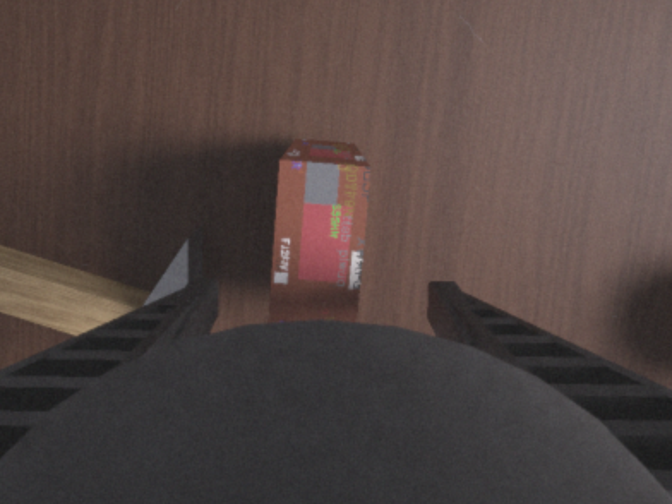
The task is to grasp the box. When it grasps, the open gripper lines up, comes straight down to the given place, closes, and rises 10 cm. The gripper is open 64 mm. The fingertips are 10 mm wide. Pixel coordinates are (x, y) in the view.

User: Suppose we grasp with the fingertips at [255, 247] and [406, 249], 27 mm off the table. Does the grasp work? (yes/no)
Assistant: yes
